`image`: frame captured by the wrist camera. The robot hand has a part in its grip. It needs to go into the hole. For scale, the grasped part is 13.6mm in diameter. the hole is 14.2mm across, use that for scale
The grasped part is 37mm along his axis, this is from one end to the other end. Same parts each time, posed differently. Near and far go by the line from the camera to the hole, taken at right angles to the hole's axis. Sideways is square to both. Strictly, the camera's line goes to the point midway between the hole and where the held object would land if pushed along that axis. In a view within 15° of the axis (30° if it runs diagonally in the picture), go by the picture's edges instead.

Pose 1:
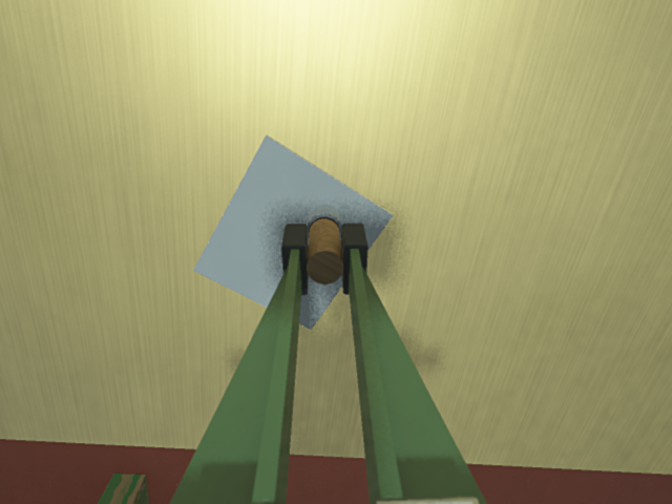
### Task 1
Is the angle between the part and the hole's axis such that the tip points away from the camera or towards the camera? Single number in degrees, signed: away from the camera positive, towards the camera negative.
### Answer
0
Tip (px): (324, 233)
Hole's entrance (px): (324, 231)

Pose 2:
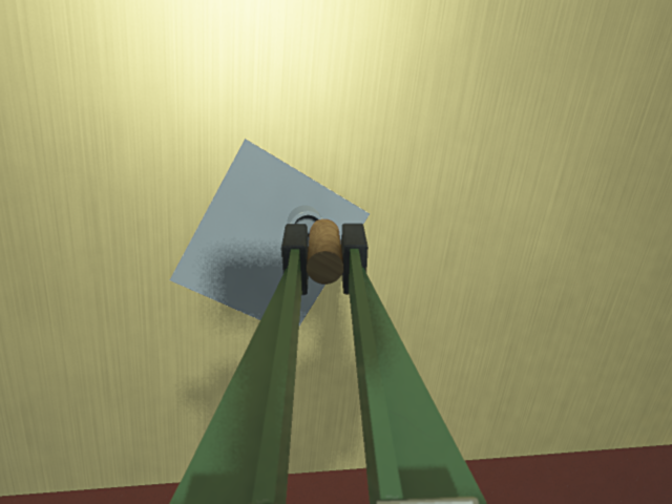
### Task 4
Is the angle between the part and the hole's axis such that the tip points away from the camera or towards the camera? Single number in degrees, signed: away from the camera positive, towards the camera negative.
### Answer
-1
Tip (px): (324, 233)
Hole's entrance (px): (307, 229)

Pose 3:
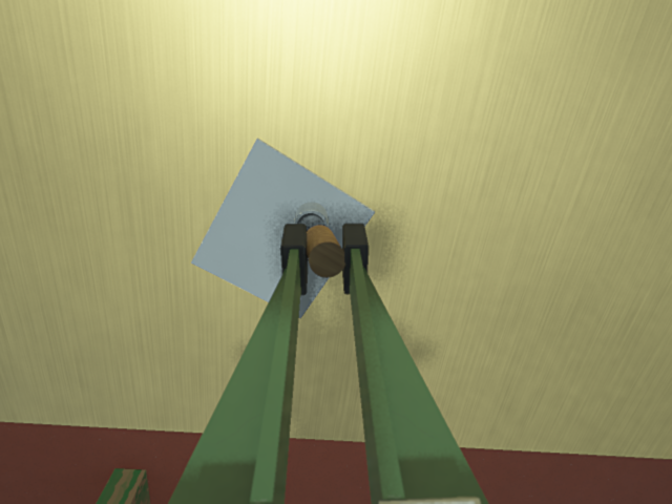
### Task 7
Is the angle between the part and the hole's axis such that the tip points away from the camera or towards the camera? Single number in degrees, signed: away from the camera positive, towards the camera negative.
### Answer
10
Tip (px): (319, 239)
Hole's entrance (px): (310, 226)

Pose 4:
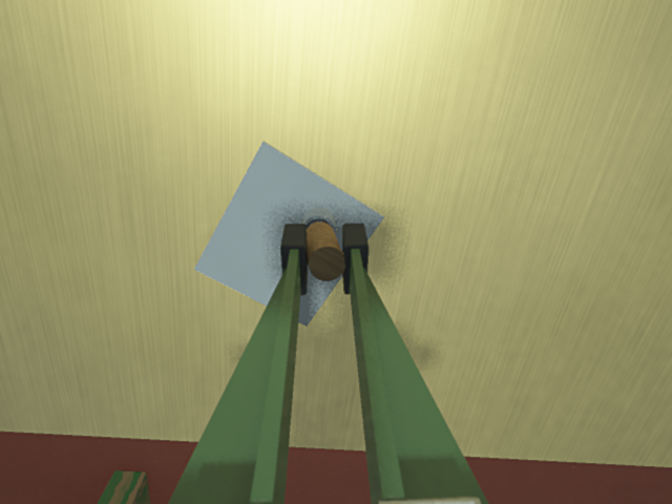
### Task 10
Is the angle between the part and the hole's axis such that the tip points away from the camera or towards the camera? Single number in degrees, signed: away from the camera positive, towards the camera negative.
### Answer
5
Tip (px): (319, 236)
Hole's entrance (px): (318, 232)

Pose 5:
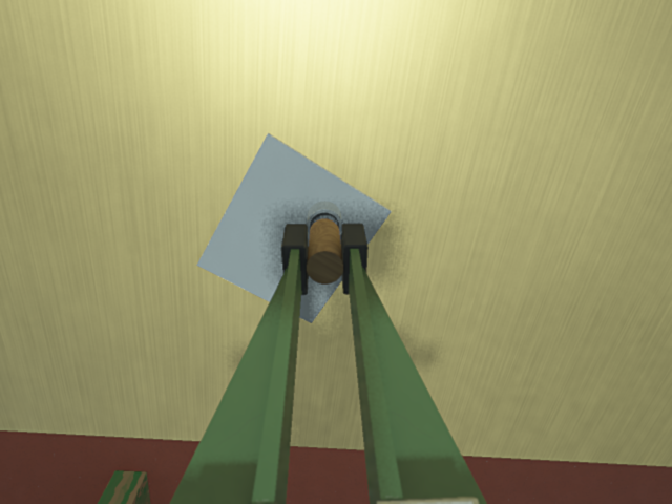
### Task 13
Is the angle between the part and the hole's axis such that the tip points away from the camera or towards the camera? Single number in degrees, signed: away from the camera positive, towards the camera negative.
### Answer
0
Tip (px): (324, 233)
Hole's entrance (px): (324, 227)
